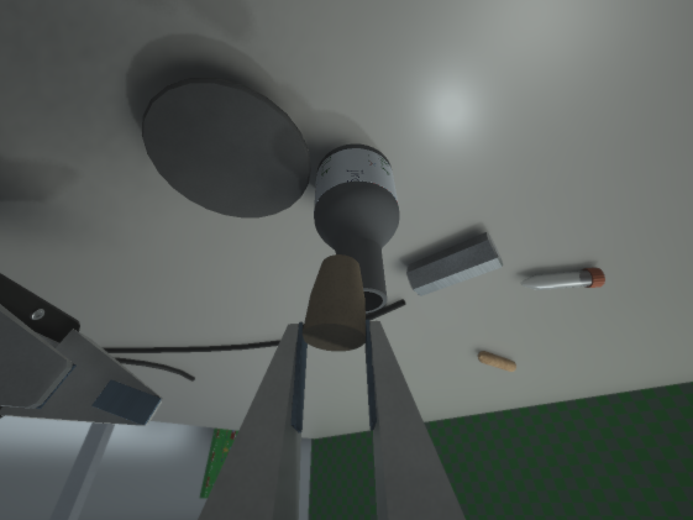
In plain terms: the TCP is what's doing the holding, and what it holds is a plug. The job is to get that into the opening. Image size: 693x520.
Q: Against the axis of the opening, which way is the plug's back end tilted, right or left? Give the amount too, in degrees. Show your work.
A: Leading end at [340, 266]
20 mm back along its center line: [335, 325]
If it were straight, that would be at [341, 326]
The difference has a component of 5.9 px left
At about 3.7 px/mm, that's 5.9 / 3.7 = 1.6 mm
Its back end leans asin(1.6 / 20) = 5° that way, so its leading end points right
=> 5° left

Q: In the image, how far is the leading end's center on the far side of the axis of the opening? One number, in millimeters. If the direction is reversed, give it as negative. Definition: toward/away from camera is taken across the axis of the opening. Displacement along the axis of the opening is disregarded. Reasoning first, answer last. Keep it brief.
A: Leading end at [340, 266], opening at [361, 302]
Gap along the axis ≈ 2.8 mm
Pushed straight in, it lands at [340, 259]
Its miss has a component of 42.8 px closer to the camera
Scale that way ≈ 1.51 px/mm
Offset = 42.8 / 1.51 = 28.3 mm
=> -28.3
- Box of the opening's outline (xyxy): [340, 291, 382, 312]
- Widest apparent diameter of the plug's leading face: 38 px
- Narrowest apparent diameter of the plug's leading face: 23 px
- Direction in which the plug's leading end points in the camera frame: [0.04, -0.76, 0.64]
